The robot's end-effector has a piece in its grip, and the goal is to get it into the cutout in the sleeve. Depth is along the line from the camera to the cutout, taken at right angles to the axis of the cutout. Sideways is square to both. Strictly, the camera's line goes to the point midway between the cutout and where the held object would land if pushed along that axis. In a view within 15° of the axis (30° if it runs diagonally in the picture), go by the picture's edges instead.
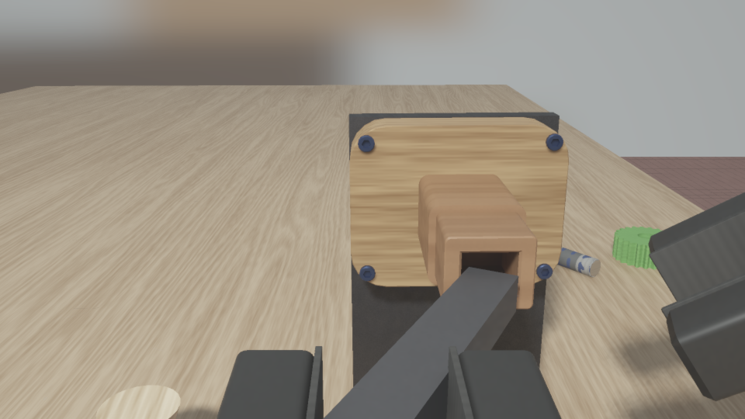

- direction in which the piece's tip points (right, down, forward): [0.44, -0.25, 0.86]
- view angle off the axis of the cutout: 25°

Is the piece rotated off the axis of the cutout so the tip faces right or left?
right

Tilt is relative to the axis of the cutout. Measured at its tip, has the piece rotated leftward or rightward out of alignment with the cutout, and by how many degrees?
Rightward, 24°
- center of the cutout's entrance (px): (489, 274)
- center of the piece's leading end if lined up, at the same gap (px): (492, 279)
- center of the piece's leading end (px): (492, 289)
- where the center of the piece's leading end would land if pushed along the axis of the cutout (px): (489, 284)

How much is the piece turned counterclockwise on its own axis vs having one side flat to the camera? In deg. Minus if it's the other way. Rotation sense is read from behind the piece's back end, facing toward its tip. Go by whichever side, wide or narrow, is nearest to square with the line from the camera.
31
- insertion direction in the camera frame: [-0.01, -0.30, 0.96]

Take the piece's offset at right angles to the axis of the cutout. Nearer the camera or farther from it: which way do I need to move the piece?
Nearer the camera.

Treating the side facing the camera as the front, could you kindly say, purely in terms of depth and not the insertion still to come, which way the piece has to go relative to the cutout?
Toward the front

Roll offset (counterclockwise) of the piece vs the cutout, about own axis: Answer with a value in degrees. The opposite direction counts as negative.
-1
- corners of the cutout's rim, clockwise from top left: (462, 253), (519, 253), (517, 294), (460, 295)

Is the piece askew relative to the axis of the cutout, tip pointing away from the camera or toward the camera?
away

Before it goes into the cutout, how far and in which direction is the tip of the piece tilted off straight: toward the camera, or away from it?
13° away from the camera
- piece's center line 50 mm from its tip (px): (413, 388)
